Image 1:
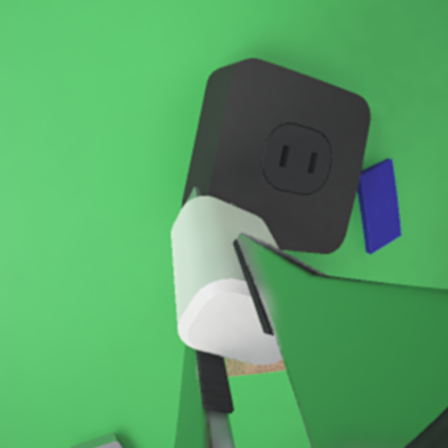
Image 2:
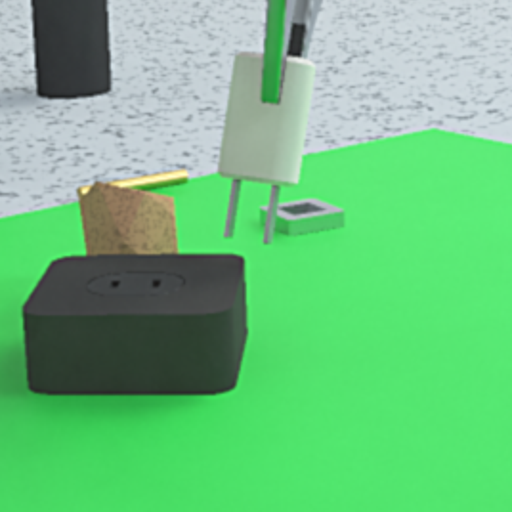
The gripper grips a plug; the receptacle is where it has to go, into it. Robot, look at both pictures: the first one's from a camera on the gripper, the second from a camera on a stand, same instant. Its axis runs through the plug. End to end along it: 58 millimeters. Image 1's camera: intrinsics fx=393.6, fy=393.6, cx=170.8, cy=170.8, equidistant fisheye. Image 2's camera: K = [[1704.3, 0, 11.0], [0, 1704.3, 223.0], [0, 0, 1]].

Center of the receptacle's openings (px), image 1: (299, 159)
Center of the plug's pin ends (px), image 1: (210, 203)
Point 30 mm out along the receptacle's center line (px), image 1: (353, 169)
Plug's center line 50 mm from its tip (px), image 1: (241, 304)
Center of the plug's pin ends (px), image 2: (247, 240)
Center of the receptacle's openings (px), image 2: (135, 283)
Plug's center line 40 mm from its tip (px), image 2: (266, 114)
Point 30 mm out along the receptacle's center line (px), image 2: (129, 189)
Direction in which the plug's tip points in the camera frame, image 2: [-0.15, 0.99, 0.05]
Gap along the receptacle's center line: 7.7 mm
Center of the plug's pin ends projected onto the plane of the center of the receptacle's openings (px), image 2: (248, 264)
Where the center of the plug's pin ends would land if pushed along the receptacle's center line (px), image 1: (202, 199)
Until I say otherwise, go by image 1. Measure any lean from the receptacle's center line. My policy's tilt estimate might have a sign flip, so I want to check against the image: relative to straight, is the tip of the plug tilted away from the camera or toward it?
The tip is tilted away from the camera.
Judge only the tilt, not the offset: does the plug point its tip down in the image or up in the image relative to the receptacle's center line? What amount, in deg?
Up, 15°
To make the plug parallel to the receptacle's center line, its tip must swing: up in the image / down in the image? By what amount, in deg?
Down, 15°
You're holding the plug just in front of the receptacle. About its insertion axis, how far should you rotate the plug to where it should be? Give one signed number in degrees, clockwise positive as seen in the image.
-11°
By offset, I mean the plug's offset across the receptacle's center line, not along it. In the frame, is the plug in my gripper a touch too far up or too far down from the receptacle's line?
down
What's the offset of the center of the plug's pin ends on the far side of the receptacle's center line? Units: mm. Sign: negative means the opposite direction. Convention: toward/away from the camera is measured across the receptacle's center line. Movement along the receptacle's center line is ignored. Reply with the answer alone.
-31.5
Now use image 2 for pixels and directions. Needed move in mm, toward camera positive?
15.7 mm
